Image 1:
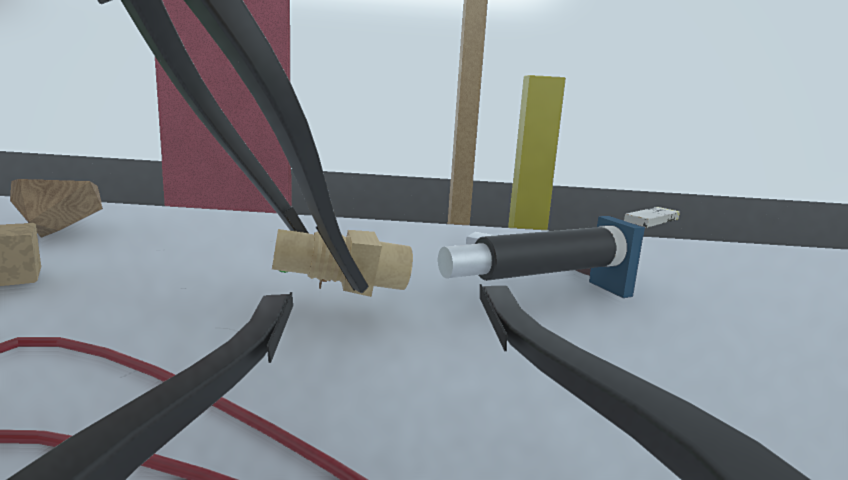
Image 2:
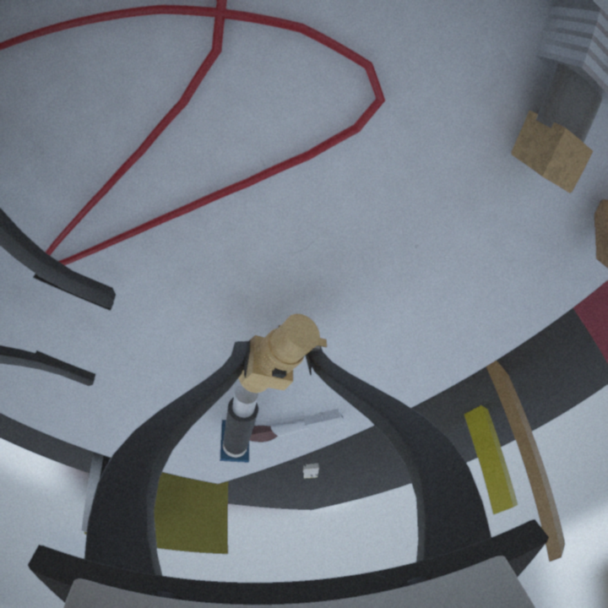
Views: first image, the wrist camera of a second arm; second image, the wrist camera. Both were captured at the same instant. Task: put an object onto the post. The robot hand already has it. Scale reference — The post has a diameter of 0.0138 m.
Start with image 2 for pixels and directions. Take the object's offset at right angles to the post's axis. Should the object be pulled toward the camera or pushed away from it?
pulled

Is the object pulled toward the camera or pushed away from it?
pushed

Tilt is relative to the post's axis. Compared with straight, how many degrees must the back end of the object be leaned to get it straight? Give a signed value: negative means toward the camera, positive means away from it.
+7°

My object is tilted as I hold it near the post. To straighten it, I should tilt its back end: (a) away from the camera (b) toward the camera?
a

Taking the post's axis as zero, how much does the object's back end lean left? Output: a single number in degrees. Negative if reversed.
-15

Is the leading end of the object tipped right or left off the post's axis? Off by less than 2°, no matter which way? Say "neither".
Left

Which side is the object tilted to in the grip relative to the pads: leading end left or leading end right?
Left

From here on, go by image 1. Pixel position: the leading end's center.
(406, 268)

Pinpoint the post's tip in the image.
(445, 262)

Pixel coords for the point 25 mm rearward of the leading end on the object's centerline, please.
(348, 259)

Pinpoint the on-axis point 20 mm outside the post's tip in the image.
(402, 266)

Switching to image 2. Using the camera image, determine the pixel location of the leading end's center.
(254, 376)

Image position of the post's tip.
(246, 393)

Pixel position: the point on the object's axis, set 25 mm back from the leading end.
(273, 359)

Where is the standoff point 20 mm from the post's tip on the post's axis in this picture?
(250, 375)

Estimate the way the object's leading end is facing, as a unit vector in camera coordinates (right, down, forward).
[-0.47, 0.50, 0.73]

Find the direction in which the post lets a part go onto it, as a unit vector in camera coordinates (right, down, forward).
[-0.24, 0.68, 0.70]

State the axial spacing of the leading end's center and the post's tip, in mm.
17

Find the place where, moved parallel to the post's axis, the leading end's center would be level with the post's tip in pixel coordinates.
(250, 391)

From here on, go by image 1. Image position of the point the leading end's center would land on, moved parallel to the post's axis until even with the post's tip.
(442, 264)
